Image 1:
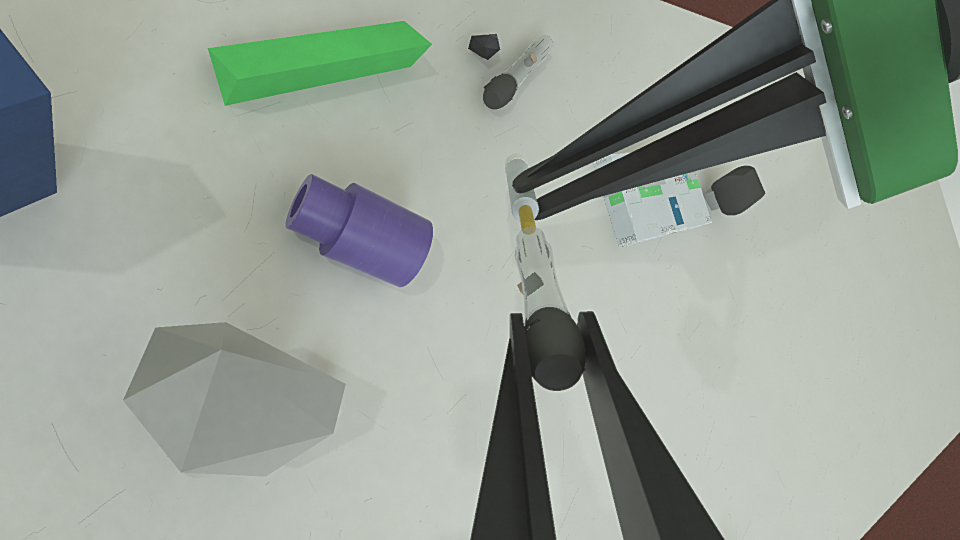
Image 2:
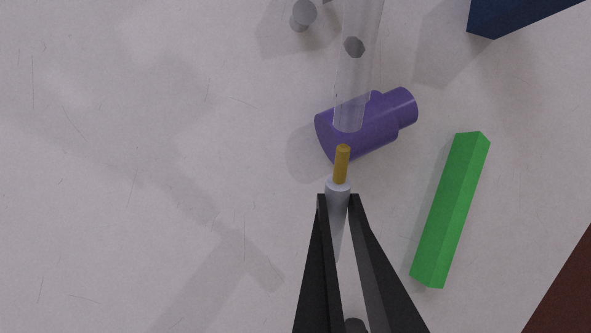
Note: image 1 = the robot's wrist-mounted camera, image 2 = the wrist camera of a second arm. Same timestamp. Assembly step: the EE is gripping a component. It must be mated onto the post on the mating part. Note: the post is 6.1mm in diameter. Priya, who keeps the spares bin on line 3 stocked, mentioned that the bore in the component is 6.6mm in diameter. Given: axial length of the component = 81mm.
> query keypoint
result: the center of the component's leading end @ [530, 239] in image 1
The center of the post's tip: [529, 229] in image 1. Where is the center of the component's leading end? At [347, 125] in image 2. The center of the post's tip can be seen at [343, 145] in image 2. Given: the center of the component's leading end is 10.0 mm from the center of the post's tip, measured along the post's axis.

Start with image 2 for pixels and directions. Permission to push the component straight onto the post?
Yes. It's lined up and straight, so guide it straight on.
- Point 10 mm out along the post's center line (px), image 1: [531, 240]
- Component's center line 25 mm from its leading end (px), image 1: [537, 270]
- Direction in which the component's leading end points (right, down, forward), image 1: [-0.01, -0.49, 0.87]
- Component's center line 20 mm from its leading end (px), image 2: [353, 79]
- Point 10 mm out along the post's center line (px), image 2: [346, 125]
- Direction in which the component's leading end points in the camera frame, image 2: [-0.02, 0.79, 0.61]
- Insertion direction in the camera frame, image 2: [-0.03, 0.79, 0.61]
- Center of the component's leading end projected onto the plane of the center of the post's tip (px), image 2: [344, 145]
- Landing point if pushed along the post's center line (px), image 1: [528, 229]
